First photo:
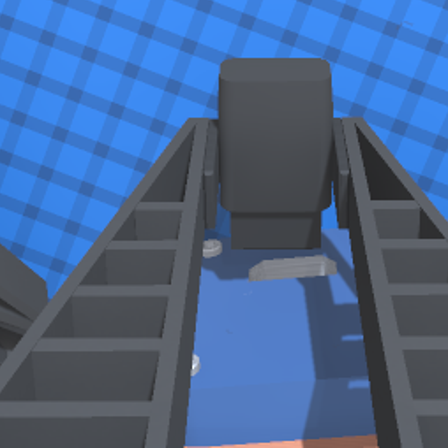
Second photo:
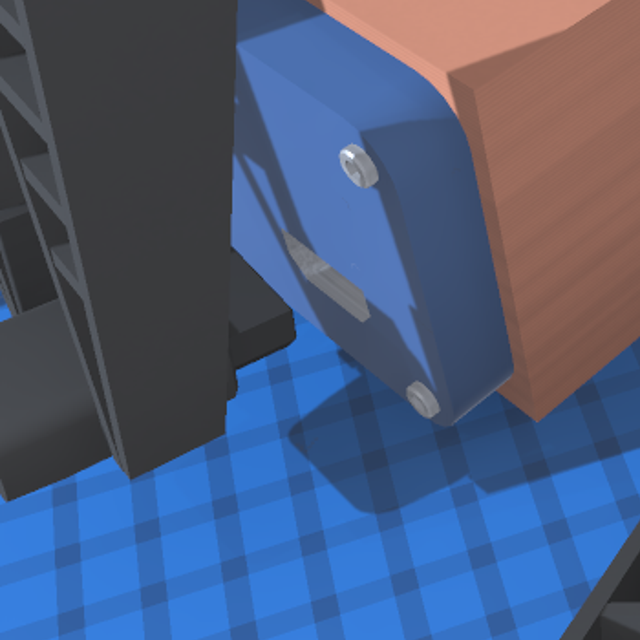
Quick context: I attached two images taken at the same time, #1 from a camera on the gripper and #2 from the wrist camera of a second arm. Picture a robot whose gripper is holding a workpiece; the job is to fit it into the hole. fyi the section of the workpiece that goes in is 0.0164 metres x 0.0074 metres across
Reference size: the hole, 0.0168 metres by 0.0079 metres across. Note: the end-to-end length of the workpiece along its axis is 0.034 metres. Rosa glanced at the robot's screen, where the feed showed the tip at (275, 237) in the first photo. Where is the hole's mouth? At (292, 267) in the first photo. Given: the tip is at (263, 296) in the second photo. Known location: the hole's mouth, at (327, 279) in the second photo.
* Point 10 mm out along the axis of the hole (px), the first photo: (286, 218)
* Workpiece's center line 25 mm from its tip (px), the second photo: (53, 389)
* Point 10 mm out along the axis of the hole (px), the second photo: (261, 325)
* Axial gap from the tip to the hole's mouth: 9 mm
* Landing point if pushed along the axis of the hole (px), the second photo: (326, 253)
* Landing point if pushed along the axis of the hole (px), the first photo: (281, 285)
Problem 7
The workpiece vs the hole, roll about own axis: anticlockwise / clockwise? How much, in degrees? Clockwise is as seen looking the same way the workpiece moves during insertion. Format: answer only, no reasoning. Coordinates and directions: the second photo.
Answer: Anticlockwise, 2°
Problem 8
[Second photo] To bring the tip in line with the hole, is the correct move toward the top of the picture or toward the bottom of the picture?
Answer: Down
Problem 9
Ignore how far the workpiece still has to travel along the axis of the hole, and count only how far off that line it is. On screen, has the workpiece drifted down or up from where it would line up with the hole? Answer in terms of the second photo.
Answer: Up
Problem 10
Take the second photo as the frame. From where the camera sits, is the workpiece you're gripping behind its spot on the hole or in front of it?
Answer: In front
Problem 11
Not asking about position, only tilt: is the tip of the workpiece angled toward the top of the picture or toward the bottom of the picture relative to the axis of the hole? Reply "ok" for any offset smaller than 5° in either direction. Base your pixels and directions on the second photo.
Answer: Down
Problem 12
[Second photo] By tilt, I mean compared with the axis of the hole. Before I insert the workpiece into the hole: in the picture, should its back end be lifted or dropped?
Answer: Dropped
